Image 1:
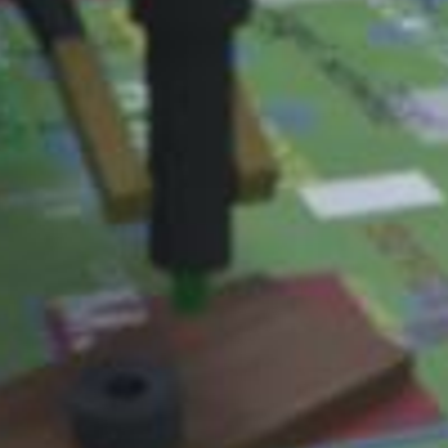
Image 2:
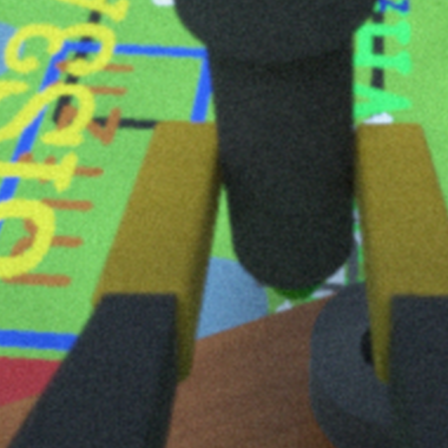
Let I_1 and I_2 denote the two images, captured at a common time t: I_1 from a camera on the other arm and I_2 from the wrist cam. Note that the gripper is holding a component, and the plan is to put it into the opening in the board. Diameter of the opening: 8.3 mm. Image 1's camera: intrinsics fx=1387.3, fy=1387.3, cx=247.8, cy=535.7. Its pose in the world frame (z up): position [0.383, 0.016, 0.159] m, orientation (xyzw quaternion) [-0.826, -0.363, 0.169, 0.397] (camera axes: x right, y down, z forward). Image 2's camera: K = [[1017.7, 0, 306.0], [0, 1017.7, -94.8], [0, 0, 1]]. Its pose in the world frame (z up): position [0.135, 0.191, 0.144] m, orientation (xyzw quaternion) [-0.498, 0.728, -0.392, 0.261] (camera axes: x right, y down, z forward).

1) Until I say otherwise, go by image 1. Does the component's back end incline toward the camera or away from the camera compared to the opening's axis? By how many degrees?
Away, 5°
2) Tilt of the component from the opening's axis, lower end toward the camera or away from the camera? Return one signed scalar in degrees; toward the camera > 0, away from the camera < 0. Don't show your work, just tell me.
5
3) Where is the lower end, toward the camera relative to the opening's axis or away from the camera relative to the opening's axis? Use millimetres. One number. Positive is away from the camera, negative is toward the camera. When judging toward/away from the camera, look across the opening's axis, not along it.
3.3
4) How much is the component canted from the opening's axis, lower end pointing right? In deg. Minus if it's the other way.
-1
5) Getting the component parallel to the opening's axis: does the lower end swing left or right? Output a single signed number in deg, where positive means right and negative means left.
1
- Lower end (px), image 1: (191, 306)
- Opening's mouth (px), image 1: (126, 386)
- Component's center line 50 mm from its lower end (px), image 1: (189, 23)
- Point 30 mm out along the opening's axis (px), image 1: (118, 241)
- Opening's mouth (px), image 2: (390, 347)
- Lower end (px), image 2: (296, 275)
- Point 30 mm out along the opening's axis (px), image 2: (404, 199)
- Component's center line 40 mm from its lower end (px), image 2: (281, 61)
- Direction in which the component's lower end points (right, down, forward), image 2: [0.03, 0.78, 0.62]
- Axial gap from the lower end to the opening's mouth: 14.8 mm
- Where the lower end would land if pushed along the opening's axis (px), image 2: (295, 343)
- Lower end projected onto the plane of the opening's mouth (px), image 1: (192, 375)
